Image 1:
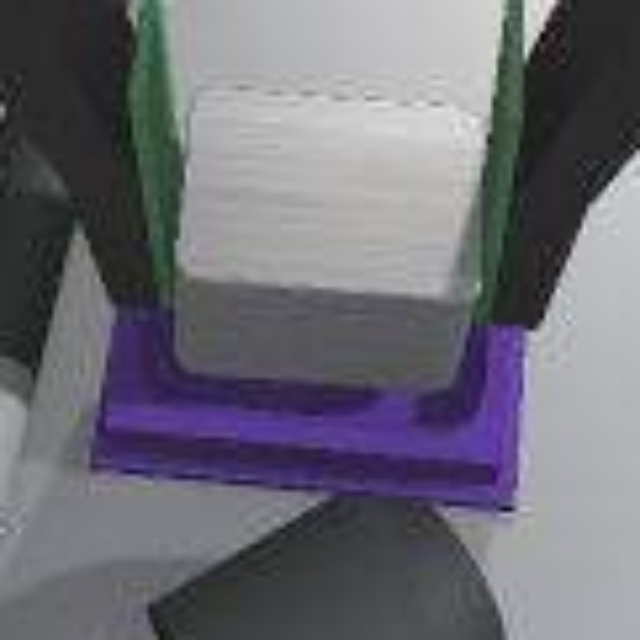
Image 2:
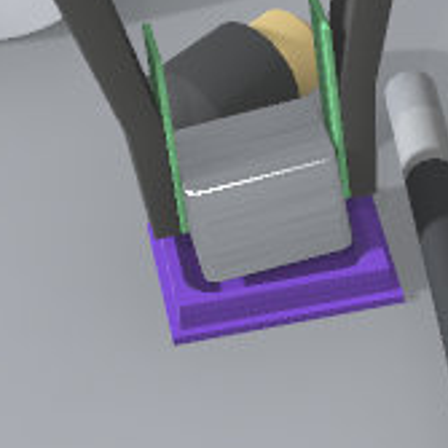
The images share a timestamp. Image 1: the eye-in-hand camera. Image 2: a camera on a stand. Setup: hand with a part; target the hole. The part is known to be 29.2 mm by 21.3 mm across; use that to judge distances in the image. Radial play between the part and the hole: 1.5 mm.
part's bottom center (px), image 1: [320, 290]
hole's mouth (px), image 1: [319, 301]
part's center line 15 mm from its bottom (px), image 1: [329, 223]
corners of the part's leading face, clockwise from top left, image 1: [191, 191], [460, 212], [454, 395], [173, 373]
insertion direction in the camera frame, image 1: [0.00, 0.47, 0.88]
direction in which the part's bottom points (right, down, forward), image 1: [-0.06, 0.46, 0.88]
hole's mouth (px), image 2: [269, 235]
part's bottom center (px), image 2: [269, 234]
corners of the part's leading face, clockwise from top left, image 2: [186, 221], [330, 183], [355, 247], [207, 286]
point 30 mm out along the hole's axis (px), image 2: [252, 109]
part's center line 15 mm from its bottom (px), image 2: [256, 172]
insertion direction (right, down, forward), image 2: [0.07, 0.75, 0.65]
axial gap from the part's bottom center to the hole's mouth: 1.0 mm
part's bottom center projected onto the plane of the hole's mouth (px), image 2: [270, 238]
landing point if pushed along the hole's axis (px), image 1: [320, 295]
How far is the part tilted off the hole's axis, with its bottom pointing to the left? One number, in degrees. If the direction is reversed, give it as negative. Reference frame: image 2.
-3
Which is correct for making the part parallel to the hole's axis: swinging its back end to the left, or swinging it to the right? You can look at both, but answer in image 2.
right
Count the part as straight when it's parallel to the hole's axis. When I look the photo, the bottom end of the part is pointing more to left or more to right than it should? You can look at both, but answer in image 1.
left
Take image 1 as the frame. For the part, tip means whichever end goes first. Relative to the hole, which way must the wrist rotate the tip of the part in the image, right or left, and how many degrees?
Right, 3 degrees
